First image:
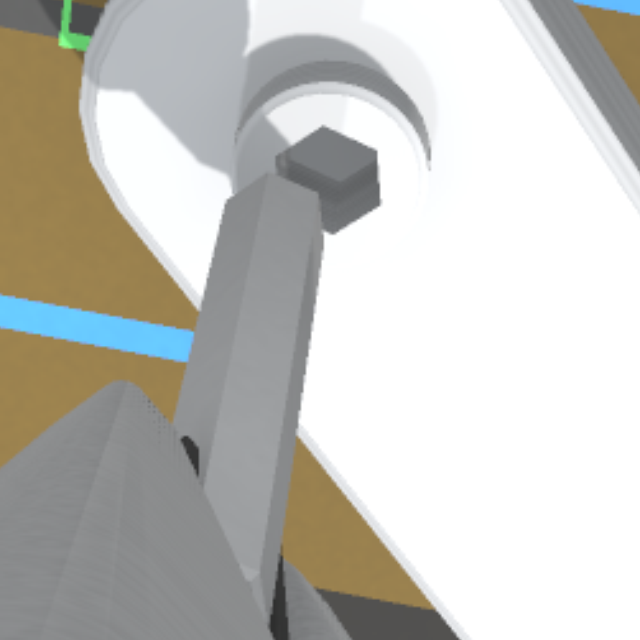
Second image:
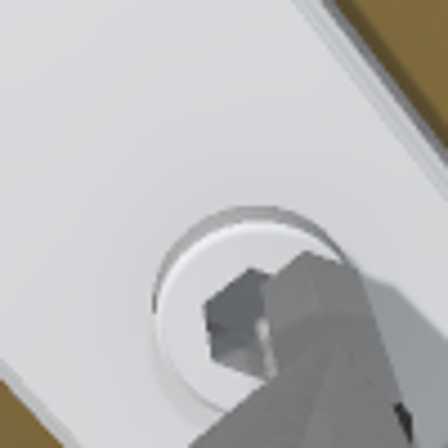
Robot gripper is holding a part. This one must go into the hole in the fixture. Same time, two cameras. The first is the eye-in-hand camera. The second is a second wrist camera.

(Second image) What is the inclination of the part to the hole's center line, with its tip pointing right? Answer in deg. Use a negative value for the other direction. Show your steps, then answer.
Tip at x=313, y=302
10 mm back along its center line: x=334, y=378
If it were straight, that would be at x=334, y=378
The difference has a component of 0.0 px left
At about 24.78 px/mm, that's 0.0 / 24.78 = 0.0 mm
Its tail end leans asin(0.0 / 10) = 0° that way
Answer: 0
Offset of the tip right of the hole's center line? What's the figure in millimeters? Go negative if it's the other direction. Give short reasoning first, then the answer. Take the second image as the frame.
Tip at x=313, y=302, hole at x=259, y=325
Gap along the axis ≈ 1.3 mm
Pushed straight in, it lands at x=310, y=292
Its miss has a component of 57.1 px right
Scale that way ≈ 22.29 px/mm
Offset = 57.1 / 22.29 = 2.6 mm
Answer: 2.6
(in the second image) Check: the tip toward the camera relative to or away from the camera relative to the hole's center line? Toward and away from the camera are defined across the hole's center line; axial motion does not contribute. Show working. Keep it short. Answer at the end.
The second image: tip at x=313, y=302, hole at x=259, y=325
The first image: tip at x=275, y=219, hole at x=328, y=181
Let g be the gap along the axis, d the offset away from the second image's camera, and s the offset to the right in the second image
s ≈ 2.6 mm
In the second image it looks -0.6 mm out along the axis: 0.32 g + 0.95 d - 0.04 s = -0.6
In the first image it looks 2.1 mm out along the axis: 0.41 g - 0.87 d + 0.27 s = 2.1
Solving: g = 1.3 mm, d = -1.0 mm
Answer: Toward
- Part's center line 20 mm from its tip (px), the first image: x=233, y=439
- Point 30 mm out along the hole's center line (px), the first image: x=275, y=535
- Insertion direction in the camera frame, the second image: [-0.15, -0.44, 0.89]
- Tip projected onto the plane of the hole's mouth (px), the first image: x=278, y=206
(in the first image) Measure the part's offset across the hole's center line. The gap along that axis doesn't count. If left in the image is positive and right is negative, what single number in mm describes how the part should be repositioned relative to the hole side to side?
-2.1 mm
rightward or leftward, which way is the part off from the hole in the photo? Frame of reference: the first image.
leftward
